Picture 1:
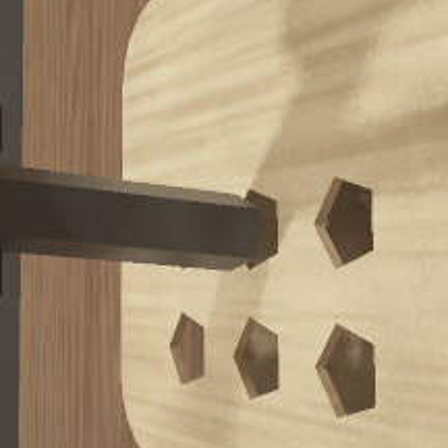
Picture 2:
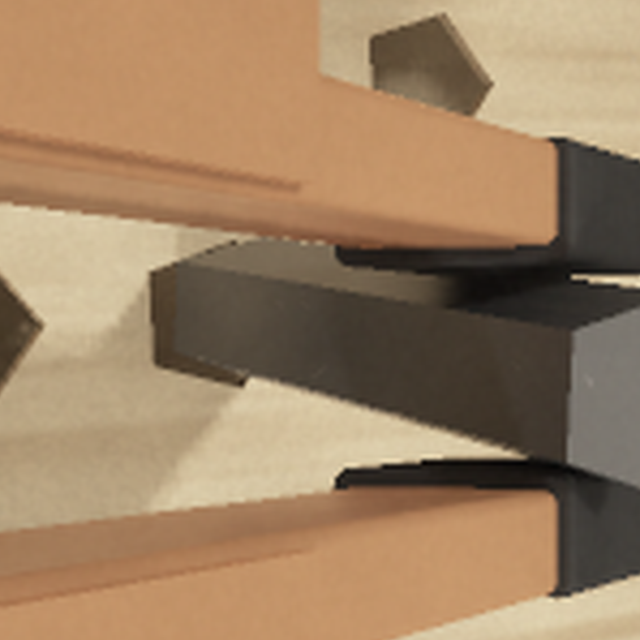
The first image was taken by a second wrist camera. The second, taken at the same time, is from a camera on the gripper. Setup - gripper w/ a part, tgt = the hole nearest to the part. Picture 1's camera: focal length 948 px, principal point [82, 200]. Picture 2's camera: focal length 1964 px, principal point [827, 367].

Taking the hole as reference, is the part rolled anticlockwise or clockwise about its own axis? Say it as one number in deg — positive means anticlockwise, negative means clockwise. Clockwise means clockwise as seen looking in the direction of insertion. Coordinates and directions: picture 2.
-4
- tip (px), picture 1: [240, 233]
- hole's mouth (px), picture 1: [256, 228]
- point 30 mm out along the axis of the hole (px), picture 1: [119, 224]
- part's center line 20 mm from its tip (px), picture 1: [150, 223]
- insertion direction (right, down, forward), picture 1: [0.91, 0.04, 0.41]
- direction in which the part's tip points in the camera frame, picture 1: [0.91, 0.10, 0.41]
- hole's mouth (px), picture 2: [215, 315]
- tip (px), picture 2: [236, 307]
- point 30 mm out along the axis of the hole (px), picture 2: [328, 321]
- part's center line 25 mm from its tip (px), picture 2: [331, 328]
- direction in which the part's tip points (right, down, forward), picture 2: [-0.61, -0.10, 0.79]
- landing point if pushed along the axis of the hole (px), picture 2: [226, 307]
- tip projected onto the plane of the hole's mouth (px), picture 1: [252, 233]
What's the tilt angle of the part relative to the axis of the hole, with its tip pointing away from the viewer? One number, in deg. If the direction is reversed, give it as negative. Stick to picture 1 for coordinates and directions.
0
